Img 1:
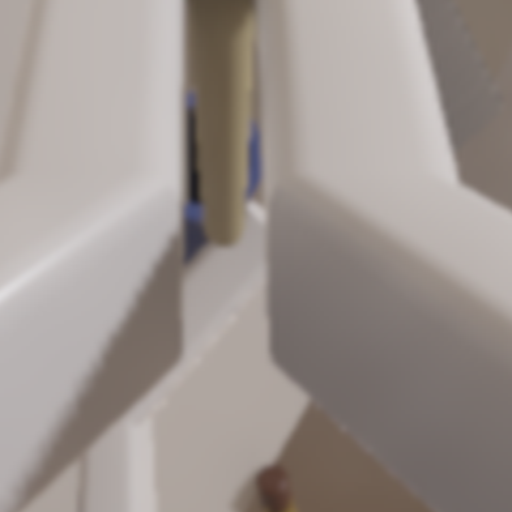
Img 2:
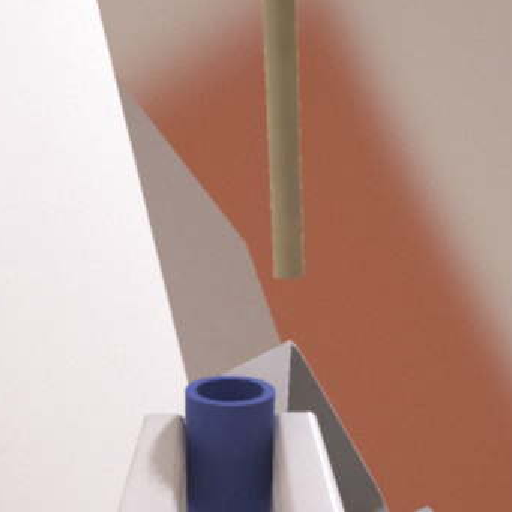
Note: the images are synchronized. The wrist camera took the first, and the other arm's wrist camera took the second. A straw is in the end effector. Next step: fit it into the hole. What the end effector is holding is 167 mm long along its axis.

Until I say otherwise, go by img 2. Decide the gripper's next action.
Swing the straw's rear end 4° right and 3° farther from the camera, pivoting on its tip. Move the straw 9.6 mm left and 7.2 mm farther from the camera. Then slide it straight in.
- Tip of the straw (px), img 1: [224, 226]
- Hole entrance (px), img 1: [201, 155]
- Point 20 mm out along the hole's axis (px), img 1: [213, 125]
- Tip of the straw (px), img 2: [289, 275]
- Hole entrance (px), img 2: [229, 389]
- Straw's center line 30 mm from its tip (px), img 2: [281, 72]
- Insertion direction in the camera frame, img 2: [0.00, 0.96, 0.29]
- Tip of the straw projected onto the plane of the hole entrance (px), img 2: [285, 405]
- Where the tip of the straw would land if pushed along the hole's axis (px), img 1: [209, 251]
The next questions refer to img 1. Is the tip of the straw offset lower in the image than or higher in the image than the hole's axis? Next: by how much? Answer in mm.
Lower, 12.0 mm
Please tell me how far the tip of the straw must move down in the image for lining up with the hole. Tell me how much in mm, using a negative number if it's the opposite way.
-12.0
